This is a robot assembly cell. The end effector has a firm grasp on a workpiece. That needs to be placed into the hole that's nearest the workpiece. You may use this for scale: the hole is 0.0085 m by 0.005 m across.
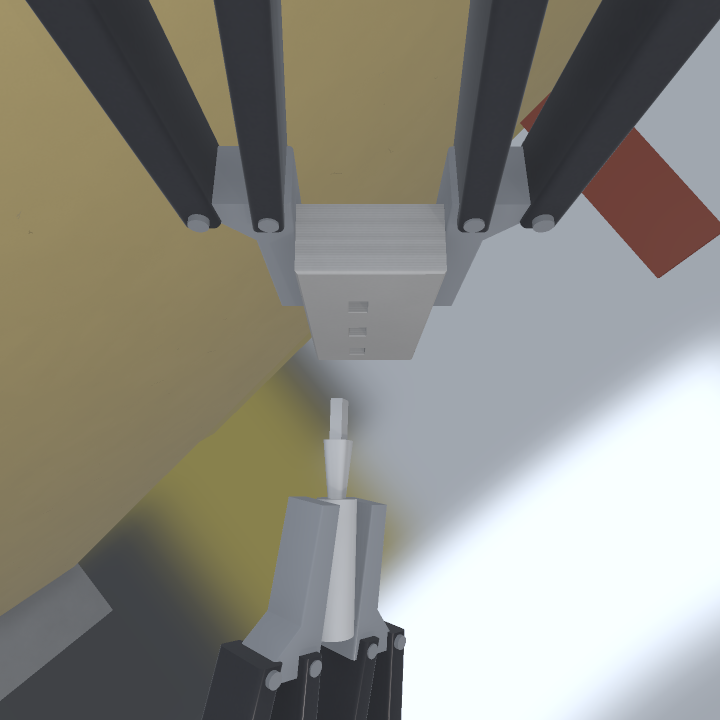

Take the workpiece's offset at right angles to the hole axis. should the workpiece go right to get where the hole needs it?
yes
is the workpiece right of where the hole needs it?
no
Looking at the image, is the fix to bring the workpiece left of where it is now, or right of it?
The fix is to bring it right.
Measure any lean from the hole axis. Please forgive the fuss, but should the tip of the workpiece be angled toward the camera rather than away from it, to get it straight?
No
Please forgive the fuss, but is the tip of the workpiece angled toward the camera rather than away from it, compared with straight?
Yes
